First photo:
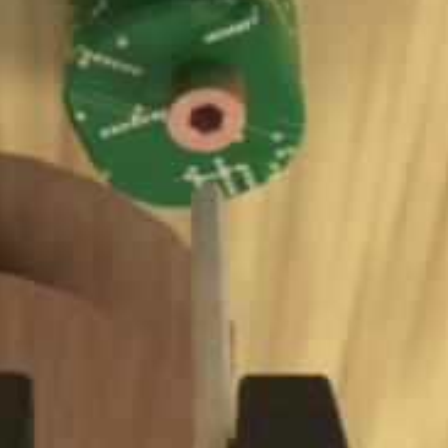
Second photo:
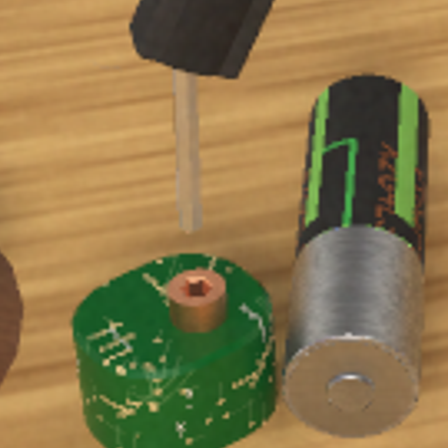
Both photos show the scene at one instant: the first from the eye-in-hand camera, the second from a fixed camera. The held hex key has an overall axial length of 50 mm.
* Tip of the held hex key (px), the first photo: (207, 193)
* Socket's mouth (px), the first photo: (205, 120)
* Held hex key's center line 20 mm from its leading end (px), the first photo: (211, 326)
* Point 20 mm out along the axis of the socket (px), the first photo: (209, 249)
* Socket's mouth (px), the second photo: (196, 287)
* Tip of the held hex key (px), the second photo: (190, 226)
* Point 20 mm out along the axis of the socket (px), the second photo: (186, 181)
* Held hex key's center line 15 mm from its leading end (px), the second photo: (187, 143)
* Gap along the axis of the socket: 11.7 mm
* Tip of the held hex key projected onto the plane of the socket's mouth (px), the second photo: (196, 287)
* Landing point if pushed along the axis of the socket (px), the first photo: (205, 120)
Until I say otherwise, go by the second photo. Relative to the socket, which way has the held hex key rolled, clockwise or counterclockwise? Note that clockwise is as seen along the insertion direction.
Clockwise
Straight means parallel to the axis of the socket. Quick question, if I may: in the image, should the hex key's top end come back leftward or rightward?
It should come back 3° leftward.
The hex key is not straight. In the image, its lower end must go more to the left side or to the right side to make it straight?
right
